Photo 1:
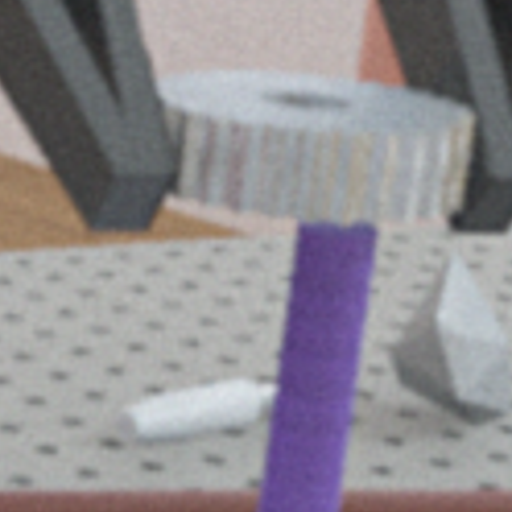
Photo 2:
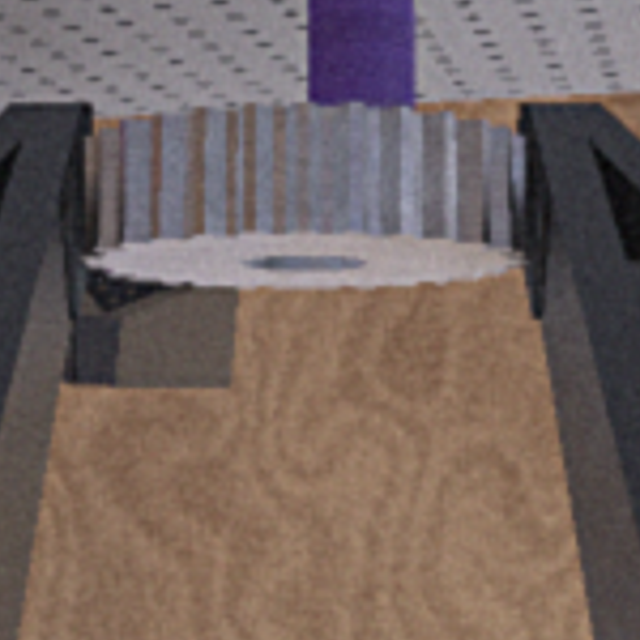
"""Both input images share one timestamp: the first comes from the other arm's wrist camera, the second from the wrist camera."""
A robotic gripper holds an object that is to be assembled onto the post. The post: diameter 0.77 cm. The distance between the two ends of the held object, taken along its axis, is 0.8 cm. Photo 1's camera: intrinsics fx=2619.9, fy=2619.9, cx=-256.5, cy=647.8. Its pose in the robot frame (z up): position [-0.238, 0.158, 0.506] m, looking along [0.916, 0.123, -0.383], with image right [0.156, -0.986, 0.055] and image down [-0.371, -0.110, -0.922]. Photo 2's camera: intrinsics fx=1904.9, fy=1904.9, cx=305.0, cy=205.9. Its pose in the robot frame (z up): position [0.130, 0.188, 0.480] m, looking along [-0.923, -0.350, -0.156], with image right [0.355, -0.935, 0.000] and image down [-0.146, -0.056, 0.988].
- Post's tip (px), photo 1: (338, 225)
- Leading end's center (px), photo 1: (294, 186)
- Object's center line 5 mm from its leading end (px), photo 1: (302, 132)
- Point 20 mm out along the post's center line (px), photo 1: (369, 8)
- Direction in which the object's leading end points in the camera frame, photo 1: [-0.05, 0.92, 0.38]
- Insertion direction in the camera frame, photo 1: [-0.05, 0.92, 0.38]
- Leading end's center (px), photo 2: (304, 148)
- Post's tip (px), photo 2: (360, 108)
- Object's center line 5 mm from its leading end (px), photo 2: (304, 220)
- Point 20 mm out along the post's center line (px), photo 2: (362, 396)
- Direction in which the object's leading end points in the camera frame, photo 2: [0.00, -0.99, 0.16]
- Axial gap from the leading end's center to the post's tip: 3.2 mm
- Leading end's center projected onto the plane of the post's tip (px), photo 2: (304, 102)
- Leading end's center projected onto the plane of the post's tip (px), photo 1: (290, 220)
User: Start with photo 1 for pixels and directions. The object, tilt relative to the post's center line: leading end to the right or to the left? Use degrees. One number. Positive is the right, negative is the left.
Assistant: 0
